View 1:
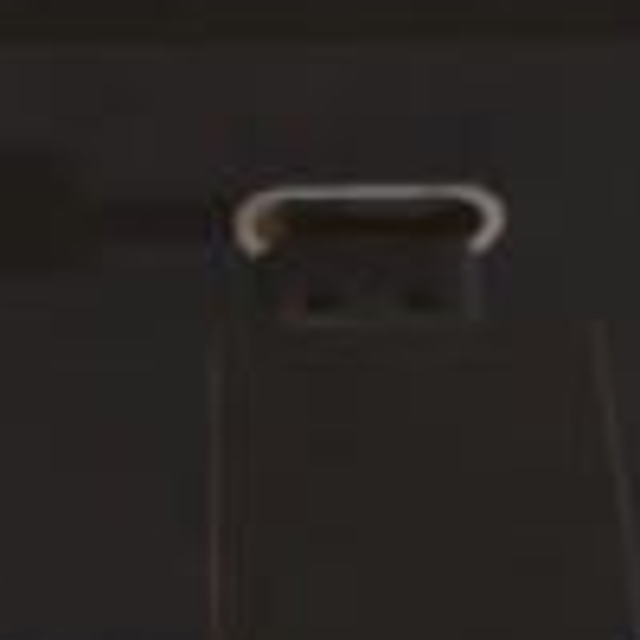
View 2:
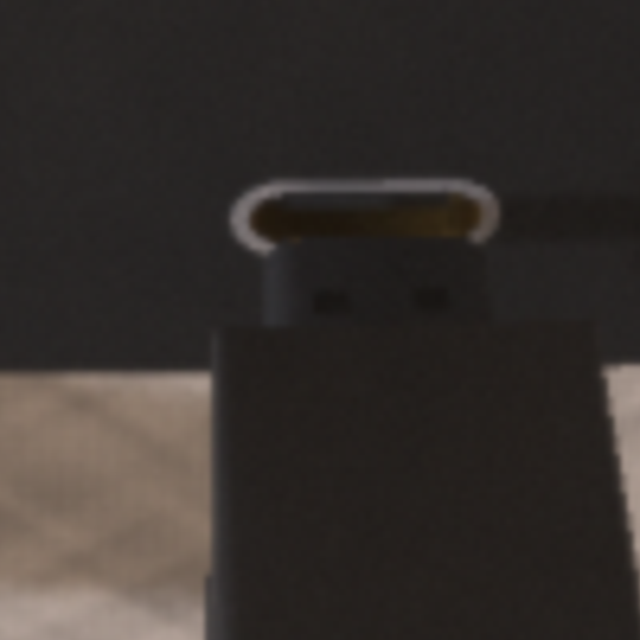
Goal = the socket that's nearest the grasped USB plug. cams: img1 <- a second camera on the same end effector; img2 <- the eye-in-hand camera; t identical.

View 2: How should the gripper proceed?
It's lined up and straight, so guide it straight in.
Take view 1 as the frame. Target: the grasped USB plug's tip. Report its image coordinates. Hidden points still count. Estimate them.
(365, 254)
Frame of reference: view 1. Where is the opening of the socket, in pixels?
(369, 223)
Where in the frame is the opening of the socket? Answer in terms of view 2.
(365, 217)
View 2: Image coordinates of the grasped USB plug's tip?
(374, 253)
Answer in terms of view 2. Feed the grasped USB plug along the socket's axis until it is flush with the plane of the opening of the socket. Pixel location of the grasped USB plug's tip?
(372, 219)
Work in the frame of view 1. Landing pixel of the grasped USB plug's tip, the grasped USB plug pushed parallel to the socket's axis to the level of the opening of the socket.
(363, 221)
